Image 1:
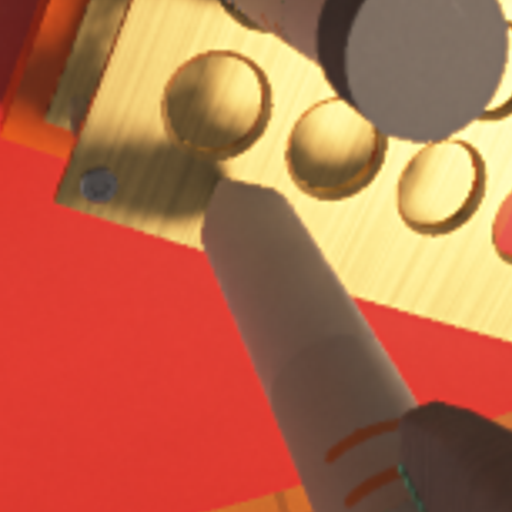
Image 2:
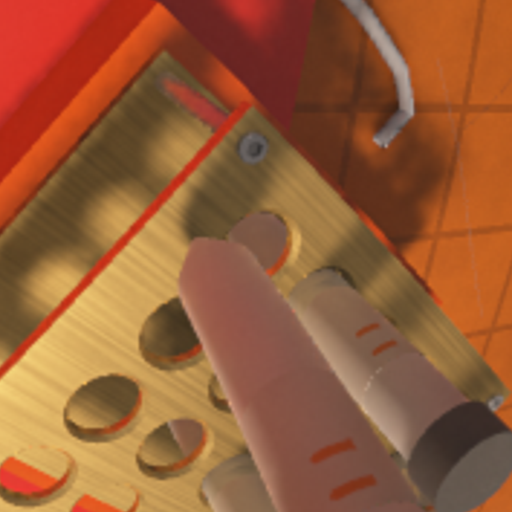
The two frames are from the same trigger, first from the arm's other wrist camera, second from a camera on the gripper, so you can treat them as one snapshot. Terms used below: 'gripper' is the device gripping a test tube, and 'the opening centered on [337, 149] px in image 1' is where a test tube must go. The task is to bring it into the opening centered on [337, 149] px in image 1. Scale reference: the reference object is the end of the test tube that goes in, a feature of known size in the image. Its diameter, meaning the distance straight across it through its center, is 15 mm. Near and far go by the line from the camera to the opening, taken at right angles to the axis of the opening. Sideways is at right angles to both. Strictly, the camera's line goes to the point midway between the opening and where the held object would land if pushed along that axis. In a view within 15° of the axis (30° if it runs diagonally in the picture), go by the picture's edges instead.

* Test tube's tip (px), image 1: (226, 187)
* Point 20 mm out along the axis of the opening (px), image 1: (382, 193)
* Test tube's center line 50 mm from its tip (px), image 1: (329, 383)
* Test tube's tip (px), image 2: (198, 245)
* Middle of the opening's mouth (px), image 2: (182, 333)
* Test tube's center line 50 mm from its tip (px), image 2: (293, 411)
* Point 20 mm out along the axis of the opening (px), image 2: (221, 392)
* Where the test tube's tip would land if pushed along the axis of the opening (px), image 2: (198, 244)
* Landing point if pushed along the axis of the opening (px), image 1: (226, 187)

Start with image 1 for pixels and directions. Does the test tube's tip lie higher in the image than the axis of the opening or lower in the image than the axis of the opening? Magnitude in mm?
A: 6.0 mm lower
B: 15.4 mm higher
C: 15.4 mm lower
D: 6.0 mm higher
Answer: A

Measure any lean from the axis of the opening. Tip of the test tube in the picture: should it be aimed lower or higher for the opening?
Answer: lower

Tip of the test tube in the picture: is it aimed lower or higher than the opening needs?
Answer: higher

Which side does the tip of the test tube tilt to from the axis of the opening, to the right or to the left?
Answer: Left

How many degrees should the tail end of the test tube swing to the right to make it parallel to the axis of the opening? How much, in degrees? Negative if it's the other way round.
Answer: -2
